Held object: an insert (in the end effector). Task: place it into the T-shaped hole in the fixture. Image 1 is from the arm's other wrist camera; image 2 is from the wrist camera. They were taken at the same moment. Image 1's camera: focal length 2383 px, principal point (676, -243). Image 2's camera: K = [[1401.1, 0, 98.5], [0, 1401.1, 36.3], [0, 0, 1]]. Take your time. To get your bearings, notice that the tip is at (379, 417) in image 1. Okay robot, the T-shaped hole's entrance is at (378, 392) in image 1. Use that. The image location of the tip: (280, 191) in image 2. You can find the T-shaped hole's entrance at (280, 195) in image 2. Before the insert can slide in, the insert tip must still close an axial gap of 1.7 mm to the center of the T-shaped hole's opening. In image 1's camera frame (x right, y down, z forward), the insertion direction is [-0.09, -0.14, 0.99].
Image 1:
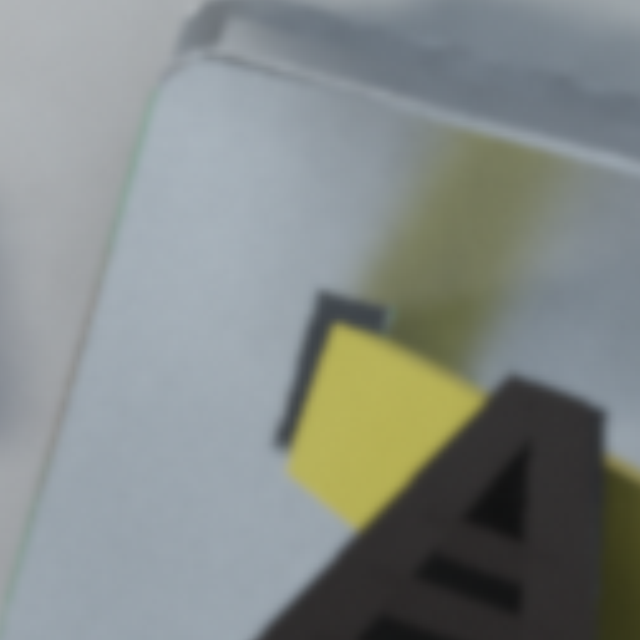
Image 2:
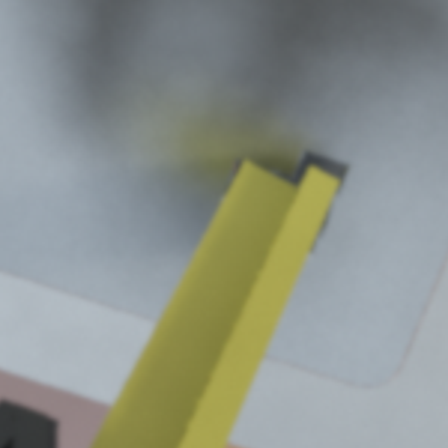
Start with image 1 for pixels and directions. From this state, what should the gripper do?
Tilt the insert's tail end 15.7° to the left and 15.2° away from the viewer, pivoting on its tip. Twist it 5.0° anticlockwise, as seen from its tail end. Move the insert 1 mm toward the viewer. Then guide it straight in.

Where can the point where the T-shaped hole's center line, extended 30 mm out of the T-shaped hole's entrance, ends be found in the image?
(362, 590)

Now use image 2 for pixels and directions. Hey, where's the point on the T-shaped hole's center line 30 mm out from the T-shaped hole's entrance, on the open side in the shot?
(290, 311)

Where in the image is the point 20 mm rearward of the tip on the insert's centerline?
(230, 294)

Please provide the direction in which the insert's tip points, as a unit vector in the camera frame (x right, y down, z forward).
[0.38, -0.47, 0.80]

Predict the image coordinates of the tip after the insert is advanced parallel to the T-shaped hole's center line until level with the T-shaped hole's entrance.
(280, 185)

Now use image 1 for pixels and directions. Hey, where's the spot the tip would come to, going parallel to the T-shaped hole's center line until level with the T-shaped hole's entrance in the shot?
(379, 408)

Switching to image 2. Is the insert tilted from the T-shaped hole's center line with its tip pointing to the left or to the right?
Right

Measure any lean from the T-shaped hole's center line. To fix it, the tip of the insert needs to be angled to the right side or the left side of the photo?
It needs to be angled to the left side.
